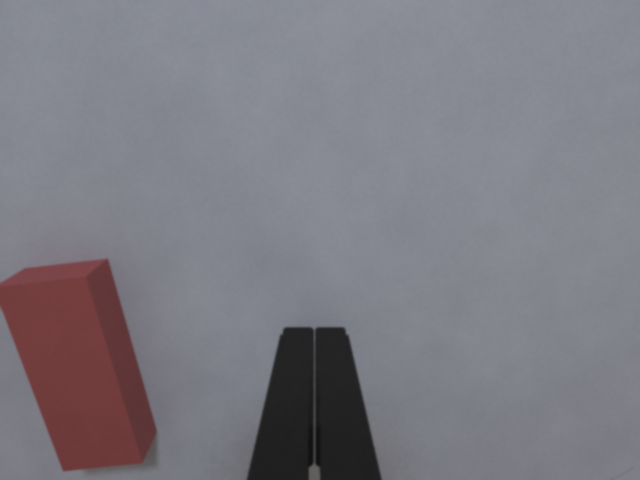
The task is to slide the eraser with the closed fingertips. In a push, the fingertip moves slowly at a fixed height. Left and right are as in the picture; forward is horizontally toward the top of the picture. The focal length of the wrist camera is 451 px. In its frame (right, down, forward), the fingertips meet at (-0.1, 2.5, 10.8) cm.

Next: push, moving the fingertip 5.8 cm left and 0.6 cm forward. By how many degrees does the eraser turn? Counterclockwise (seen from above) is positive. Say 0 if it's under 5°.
35

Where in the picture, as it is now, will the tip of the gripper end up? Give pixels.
(67, 324)

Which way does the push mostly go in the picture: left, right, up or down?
left

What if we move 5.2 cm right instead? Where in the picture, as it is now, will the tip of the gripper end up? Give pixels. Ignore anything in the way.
(528, 343)

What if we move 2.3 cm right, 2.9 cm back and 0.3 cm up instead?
(403, 449)
